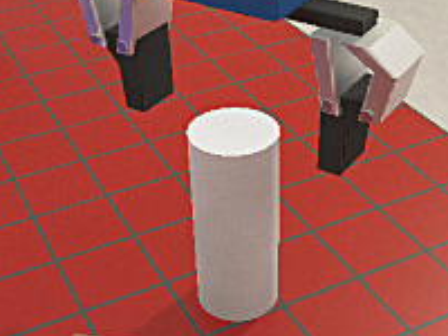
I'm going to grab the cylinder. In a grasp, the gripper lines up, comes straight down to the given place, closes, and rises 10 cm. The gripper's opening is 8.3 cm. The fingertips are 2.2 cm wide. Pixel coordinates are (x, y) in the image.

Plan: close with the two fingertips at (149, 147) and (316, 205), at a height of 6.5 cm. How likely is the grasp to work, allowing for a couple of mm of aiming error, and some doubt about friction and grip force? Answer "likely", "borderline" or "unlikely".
likely
